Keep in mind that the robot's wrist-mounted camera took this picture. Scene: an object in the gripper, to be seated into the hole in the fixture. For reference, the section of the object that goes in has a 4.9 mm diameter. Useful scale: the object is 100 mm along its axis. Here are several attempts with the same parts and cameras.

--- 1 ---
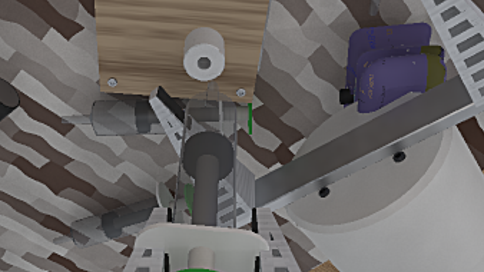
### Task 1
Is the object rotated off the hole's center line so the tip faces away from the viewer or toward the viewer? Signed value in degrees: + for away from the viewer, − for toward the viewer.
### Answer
1

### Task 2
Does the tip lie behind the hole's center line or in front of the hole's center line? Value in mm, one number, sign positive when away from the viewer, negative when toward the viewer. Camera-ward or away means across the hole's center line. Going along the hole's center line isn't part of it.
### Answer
4.0

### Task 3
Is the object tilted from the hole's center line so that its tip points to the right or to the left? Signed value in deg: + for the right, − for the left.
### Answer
2

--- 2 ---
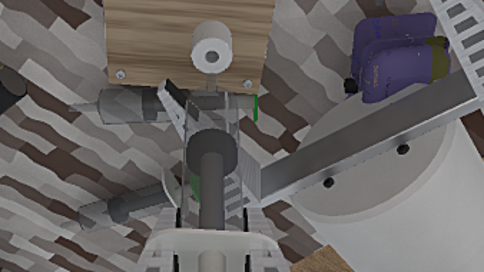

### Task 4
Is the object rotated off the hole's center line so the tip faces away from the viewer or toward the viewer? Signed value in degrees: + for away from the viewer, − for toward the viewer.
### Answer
0

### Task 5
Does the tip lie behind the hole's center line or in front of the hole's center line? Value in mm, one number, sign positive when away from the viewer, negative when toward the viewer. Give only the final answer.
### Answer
0.0

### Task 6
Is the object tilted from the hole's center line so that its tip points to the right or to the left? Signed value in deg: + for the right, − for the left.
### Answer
0

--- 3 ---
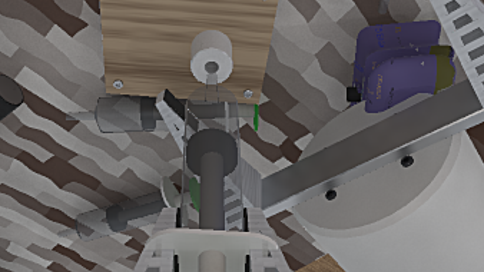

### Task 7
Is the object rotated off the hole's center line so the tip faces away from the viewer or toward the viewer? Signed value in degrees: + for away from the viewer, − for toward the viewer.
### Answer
0

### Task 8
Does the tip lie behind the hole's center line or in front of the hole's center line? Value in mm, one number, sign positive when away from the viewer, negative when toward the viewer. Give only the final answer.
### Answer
0.1

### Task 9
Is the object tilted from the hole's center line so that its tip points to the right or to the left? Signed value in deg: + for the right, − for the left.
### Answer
0

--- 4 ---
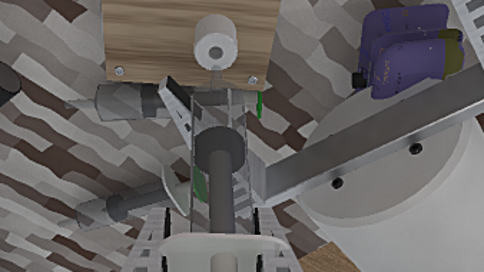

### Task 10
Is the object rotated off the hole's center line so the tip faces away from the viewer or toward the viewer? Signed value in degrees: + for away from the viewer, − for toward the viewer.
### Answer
-2

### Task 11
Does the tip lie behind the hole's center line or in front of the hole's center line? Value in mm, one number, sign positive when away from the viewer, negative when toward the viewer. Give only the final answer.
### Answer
3.6

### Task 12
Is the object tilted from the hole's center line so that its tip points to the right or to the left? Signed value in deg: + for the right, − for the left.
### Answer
-1

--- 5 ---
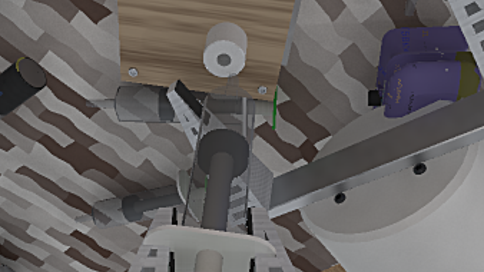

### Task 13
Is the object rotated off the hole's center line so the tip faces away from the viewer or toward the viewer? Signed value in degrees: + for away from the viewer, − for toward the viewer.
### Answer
0

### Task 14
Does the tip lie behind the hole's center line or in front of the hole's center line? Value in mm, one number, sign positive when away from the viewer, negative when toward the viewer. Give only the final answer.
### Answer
2.9

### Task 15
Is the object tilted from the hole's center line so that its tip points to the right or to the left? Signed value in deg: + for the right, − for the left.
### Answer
0

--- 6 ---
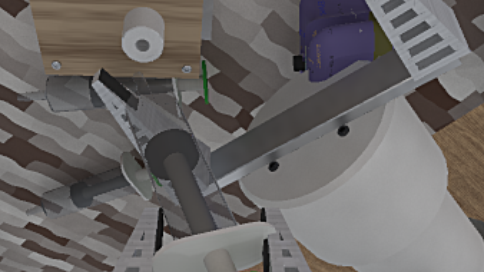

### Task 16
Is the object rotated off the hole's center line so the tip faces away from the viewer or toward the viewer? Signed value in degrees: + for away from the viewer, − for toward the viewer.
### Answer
4

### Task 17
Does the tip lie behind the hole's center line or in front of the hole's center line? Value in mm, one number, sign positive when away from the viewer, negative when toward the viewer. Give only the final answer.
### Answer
1.6

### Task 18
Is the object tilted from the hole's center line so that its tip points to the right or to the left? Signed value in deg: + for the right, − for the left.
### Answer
-17

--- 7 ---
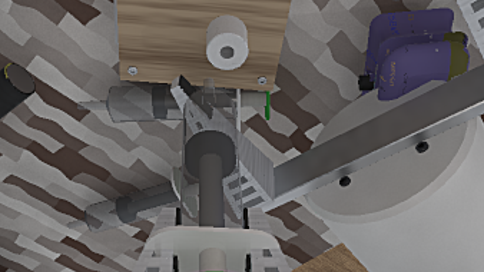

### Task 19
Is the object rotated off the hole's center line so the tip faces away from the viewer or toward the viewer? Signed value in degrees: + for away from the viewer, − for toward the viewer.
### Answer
2

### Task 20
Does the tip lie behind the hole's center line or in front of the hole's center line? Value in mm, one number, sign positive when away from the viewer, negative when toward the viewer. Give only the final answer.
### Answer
6.1

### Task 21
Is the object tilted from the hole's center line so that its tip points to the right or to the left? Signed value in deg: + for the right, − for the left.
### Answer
-1

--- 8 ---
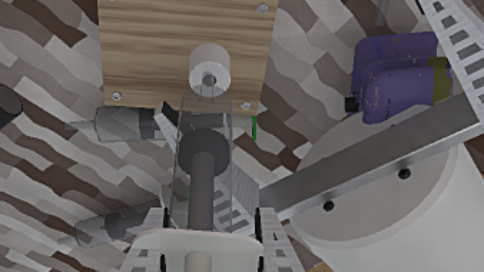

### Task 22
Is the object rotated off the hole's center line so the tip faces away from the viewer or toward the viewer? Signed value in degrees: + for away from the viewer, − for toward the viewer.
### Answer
-1

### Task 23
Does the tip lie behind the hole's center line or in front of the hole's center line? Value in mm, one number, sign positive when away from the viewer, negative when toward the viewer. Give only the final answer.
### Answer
-4.2

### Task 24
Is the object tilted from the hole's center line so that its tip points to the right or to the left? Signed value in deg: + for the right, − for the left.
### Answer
1
